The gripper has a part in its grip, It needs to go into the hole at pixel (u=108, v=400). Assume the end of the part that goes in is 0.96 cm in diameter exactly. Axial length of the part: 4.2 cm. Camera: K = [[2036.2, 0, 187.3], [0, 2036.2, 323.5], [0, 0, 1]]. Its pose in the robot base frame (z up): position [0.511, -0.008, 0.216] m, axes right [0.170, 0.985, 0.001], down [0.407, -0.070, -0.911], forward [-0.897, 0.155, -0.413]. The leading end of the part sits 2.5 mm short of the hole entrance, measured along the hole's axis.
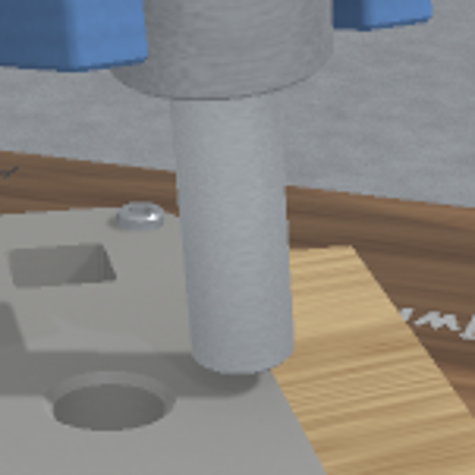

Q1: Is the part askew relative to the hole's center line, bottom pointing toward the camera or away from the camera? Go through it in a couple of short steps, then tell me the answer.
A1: If it were straight, the part would be seen about 65° from end-on
It's seen about 61° from end-on
Its back end leans 65 - 61 = 4° toward the camera, so its bottom points away from the camera
=> away

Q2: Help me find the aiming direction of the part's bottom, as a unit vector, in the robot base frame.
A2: [-0.05, 0.09, -0.99]

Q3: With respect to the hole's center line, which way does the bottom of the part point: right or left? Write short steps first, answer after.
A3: Bottom at (243, 352)
30 mm back along its center line: (220, 48)
If it were straight, that would be at (247, 39)
The difference has a component of 28.3 px left
At about 11.58 px/mm, that's 28.3 / 11.58 = 2.4 mm
Its back end leans asin(2.4 / 30) = 5° that way, so its bottom points right
=> right

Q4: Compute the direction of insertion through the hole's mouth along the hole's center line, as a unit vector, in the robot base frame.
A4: [0.00, 0.00, -1.00]

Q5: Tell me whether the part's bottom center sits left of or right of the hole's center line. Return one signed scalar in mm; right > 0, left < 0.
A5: 12.4

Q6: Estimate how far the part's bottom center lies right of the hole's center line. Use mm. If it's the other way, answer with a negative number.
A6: 12.4

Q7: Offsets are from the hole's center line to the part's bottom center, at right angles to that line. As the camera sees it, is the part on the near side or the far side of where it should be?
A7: the far side

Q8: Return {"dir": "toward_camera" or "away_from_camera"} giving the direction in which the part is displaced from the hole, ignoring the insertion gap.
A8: {"dir": "away_from_camera"}

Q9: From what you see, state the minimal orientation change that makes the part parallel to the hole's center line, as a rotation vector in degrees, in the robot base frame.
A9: [-5, -3, 0]

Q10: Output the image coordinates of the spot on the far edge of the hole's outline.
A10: (110, 375)

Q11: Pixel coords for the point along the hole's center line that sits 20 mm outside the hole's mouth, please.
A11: (105, 194)

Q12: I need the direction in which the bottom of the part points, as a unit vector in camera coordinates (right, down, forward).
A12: [0.08, 0.88, 0.47]

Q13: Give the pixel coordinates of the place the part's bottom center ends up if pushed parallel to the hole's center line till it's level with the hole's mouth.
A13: (243, 376)

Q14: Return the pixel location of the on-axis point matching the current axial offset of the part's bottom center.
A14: (108, 375)
